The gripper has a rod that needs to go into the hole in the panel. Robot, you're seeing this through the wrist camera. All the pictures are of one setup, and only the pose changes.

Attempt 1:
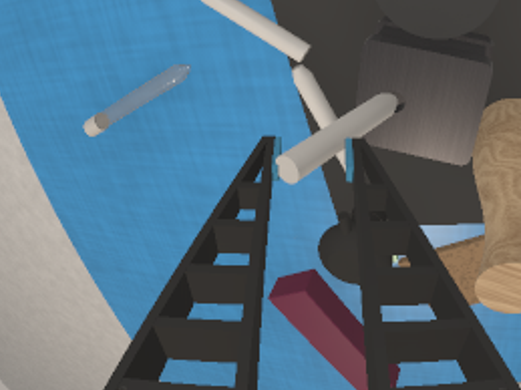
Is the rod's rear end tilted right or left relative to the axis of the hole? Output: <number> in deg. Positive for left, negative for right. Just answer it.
20.1
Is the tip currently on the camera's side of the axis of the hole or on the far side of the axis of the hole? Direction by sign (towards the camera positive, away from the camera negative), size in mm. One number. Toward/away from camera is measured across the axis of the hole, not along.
3.8
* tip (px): (391, 100)
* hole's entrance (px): (393, 102)
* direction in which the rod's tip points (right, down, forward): [0.56, -0.42, 0.71]

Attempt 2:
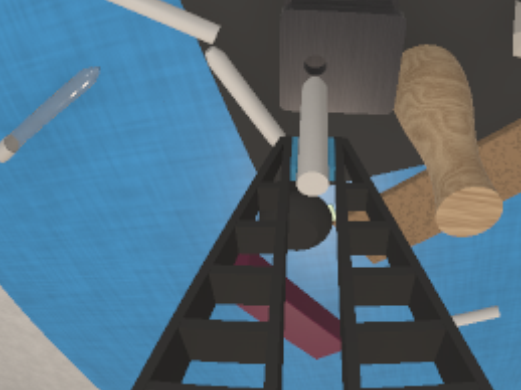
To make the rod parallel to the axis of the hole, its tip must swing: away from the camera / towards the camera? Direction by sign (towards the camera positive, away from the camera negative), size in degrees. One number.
0.1
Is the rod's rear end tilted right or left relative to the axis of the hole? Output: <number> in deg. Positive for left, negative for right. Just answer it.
0.1
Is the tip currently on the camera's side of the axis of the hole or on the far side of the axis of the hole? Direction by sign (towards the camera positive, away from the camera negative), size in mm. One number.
0.1
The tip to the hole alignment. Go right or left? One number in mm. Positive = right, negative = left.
0.1
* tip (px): (314, 82)
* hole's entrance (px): (315, 65)
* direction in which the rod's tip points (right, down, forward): [-0.06, -0.62, 0.79]

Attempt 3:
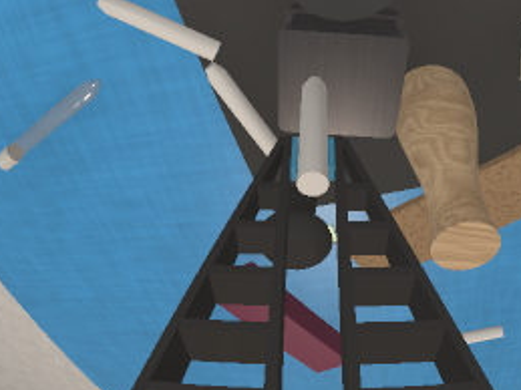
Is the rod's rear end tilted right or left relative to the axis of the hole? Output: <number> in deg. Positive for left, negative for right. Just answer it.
-2.5
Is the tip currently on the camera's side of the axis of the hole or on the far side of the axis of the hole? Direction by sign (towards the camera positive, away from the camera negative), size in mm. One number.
5.2
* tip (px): (314, 82)
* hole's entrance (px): (315, 87)
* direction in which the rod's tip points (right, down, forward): [-0.06, -0.62, 0.78]

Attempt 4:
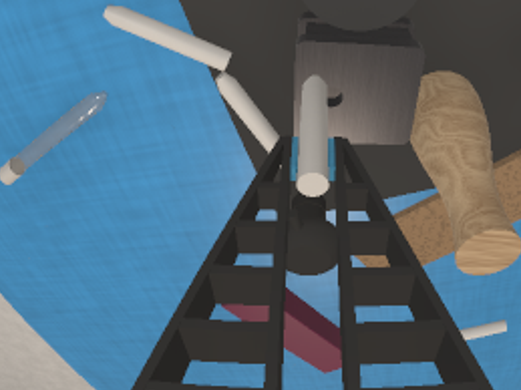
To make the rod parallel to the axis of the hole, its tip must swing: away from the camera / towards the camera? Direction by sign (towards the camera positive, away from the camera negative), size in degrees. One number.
0.0
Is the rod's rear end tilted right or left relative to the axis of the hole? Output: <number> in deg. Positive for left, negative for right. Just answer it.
0.1
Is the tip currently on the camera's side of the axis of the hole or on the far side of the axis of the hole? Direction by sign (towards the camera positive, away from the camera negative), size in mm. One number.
9.3
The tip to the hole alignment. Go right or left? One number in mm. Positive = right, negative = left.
6.4
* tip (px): (314, 81)
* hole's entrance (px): (331, 97)
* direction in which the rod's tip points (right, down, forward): [-0.05, -0.63, 0.78]

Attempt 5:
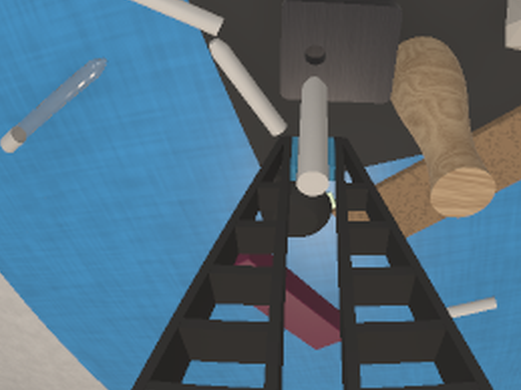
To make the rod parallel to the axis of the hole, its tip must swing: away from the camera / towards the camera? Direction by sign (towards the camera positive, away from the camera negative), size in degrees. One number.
0.1
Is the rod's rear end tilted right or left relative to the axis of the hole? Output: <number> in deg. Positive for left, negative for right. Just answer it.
0.0
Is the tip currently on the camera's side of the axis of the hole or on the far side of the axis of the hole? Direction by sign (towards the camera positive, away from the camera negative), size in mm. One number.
0.0
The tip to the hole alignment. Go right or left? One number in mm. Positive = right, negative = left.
0.0
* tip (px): (314, 82)
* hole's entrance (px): (315, 55)
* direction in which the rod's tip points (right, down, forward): [-0.06, -0.61, 0.79]
